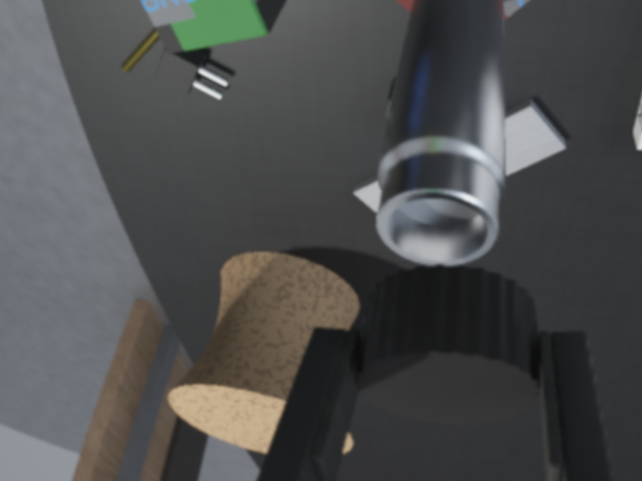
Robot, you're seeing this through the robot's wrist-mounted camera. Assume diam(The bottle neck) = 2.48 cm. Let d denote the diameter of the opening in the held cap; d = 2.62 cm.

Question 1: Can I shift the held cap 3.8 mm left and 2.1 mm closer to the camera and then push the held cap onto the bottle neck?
Yes. It's already straight, so go ahead.
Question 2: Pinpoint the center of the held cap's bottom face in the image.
x=451, y=311
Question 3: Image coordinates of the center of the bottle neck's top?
x=437, y=231
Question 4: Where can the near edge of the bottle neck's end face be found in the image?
x=439, y=192
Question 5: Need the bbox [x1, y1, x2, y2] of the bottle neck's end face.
[378, 192, 495, 265]
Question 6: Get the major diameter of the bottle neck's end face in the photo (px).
118 px
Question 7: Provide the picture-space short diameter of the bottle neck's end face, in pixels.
72 px
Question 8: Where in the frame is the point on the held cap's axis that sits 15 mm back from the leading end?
x=447, y=383
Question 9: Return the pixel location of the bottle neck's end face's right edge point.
x=496, y=235
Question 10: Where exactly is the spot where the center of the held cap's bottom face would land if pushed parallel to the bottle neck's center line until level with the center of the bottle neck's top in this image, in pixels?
x=455, y=239
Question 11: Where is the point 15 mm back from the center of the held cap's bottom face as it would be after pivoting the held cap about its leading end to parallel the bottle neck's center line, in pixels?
x=447, y=383
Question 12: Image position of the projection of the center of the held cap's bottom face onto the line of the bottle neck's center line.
x=431, y=304
